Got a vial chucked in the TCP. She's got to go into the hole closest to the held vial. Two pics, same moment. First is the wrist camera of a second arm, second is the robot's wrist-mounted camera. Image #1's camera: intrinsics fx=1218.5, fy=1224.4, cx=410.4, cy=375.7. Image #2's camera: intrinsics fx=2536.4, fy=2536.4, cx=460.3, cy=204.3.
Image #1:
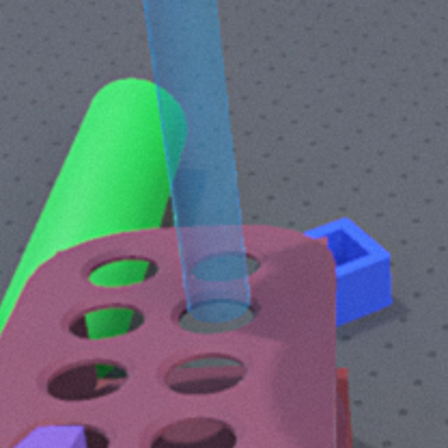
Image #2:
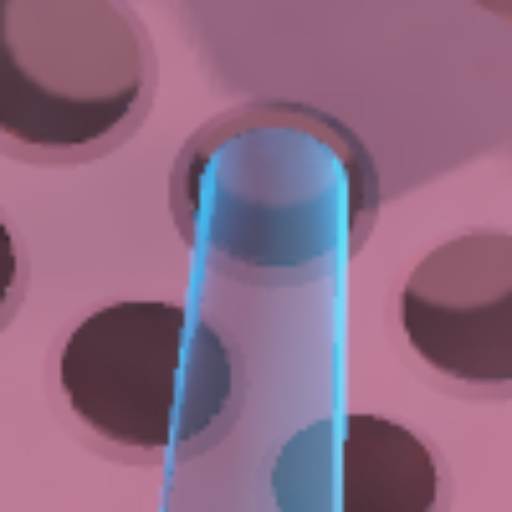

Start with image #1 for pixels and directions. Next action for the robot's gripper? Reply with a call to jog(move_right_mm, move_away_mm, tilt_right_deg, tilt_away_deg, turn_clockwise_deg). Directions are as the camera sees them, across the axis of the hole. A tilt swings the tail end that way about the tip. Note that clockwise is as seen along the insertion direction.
jog(-0.8, -0.3, 0, 0, 0)
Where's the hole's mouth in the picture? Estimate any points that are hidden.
(215, 311)
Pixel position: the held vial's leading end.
(219, 309)
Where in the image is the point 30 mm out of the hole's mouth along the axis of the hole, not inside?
(193, 146)
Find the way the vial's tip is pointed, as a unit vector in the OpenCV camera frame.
[0.03, 0.85, 0.53]
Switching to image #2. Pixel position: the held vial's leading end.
(275, 186)
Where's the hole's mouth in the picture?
(274, 195)
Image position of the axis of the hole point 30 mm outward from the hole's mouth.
(259, 411)
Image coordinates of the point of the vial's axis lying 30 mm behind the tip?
(259, 401)
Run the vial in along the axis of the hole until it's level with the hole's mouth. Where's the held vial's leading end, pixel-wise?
(275, 185)
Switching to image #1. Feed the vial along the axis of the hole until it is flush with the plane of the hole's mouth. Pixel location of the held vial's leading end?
(219, 310)
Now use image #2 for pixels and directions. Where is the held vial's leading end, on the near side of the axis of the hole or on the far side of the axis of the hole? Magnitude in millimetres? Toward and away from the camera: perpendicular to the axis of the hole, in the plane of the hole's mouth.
near side, 0.8 mm
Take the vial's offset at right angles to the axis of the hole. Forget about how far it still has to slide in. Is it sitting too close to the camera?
Yes
